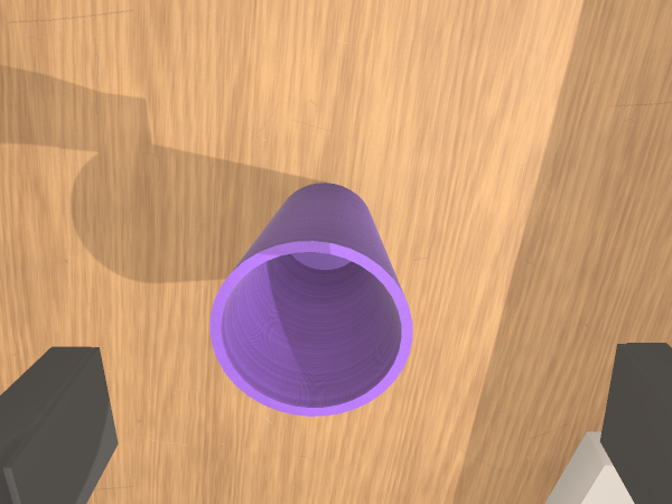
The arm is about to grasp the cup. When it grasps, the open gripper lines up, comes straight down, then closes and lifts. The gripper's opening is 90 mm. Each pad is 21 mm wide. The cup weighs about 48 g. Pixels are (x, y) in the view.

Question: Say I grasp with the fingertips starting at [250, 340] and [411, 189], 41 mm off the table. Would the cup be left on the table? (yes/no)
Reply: no
